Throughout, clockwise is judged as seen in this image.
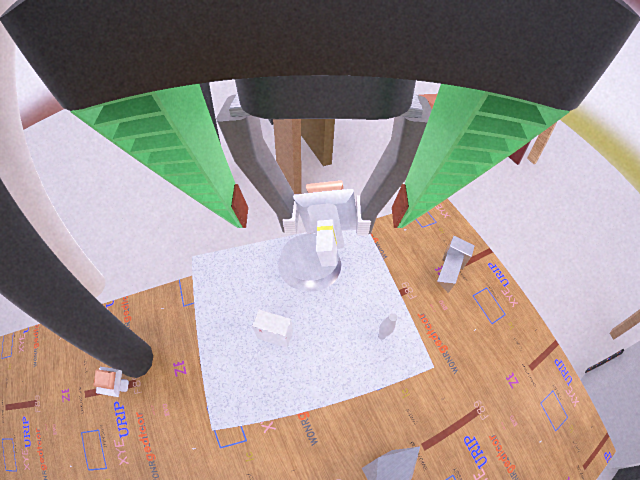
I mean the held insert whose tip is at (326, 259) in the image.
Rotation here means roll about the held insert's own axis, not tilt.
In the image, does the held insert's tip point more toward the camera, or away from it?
Toward
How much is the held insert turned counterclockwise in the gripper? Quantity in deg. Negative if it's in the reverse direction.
9.5
